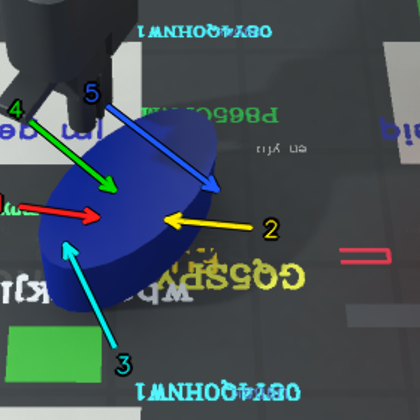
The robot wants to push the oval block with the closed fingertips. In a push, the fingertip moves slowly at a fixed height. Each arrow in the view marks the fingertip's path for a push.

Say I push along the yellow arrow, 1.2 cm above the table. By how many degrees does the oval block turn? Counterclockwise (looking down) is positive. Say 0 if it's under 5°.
0
